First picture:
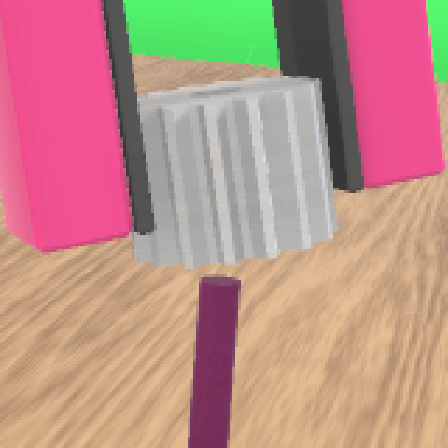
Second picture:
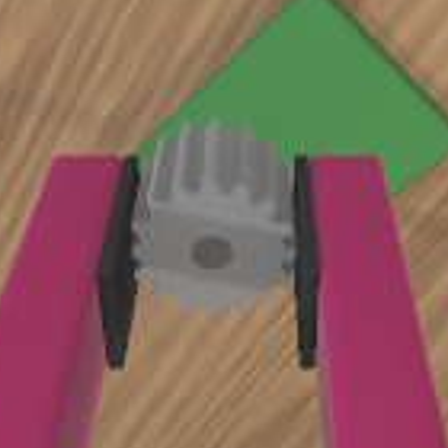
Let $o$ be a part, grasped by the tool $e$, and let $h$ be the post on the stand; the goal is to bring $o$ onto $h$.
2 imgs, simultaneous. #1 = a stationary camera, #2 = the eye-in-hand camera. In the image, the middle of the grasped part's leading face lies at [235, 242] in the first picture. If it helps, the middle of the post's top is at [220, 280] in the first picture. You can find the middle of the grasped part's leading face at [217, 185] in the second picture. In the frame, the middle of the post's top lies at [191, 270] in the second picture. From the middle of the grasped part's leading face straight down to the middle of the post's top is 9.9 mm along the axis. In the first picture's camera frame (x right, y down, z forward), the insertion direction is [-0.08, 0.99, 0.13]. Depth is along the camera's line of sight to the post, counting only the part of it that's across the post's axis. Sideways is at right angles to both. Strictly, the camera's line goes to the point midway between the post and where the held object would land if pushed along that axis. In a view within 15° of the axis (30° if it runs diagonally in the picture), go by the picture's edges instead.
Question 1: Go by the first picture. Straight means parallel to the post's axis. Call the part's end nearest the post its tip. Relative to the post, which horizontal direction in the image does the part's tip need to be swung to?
Left
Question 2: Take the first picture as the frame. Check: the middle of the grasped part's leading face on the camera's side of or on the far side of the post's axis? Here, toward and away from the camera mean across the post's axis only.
camera's side
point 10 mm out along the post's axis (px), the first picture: [226, 202]
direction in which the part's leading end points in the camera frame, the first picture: [0.13, 0.98, 0.14]
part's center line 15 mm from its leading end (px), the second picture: [212, 244]
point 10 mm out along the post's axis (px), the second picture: [175, 303]
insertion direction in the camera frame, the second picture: [0.19, -0.48, 0.86]
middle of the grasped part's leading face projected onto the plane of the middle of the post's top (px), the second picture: [231, 156]
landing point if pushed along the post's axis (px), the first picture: [229, 328]
